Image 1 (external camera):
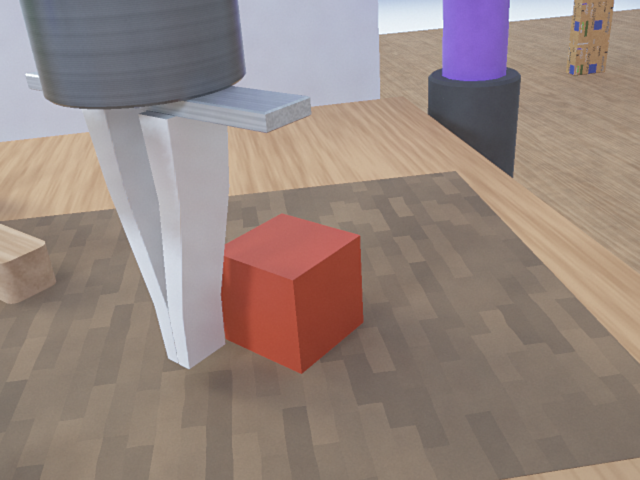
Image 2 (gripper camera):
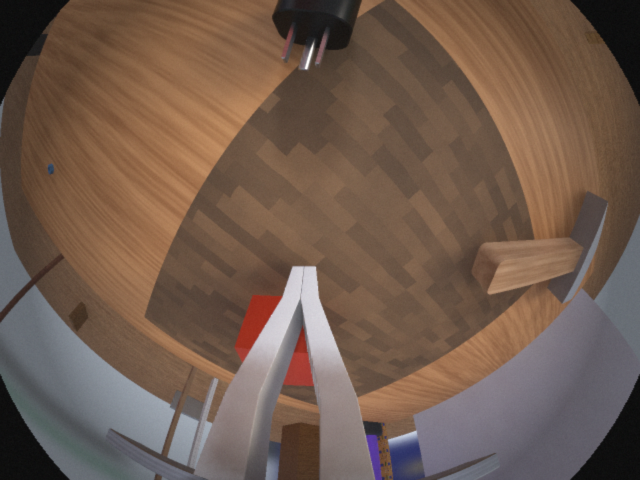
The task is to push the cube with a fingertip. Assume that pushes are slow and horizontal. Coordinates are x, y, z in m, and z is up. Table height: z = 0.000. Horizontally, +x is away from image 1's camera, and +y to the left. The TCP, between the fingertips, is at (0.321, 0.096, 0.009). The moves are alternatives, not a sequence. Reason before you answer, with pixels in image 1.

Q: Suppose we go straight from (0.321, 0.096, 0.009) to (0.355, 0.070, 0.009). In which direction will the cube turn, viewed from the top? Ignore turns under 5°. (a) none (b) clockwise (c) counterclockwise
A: Center of mass: (291, 288)
Path: (197, 350) to (267, 303)
Looking along the push, its line passes 0.016 m left of the center of mass.
Pushing on the left turns it clockwise.
Answer: b

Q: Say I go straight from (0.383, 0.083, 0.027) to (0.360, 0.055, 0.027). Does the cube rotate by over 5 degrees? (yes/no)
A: Center of mass: (291, 288)
Path: (240, 244) to (297, 263)
Looking along the push, its line passes 0.013 m left of the center of mass.
Pushing on the left turns it clockwise.
Answer: yes
